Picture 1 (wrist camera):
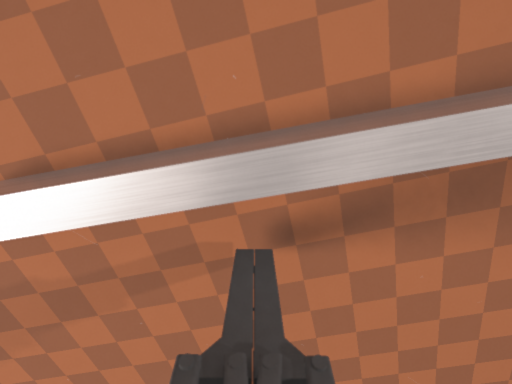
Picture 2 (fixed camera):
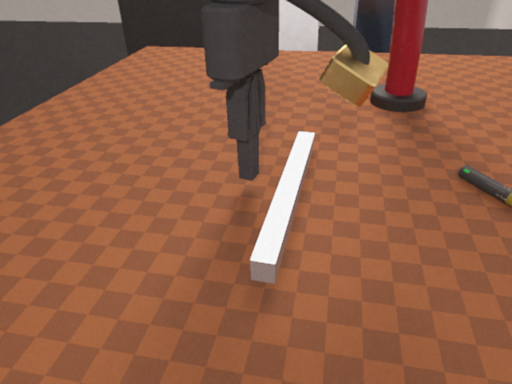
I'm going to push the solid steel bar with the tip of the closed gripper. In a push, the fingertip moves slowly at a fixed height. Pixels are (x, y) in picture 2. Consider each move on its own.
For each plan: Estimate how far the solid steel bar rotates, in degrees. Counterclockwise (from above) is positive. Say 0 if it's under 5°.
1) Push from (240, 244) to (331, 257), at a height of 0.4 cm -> 26
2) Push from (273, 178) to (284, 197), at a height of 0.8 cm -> 0
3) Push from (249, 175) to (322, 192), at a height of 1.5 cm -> -12
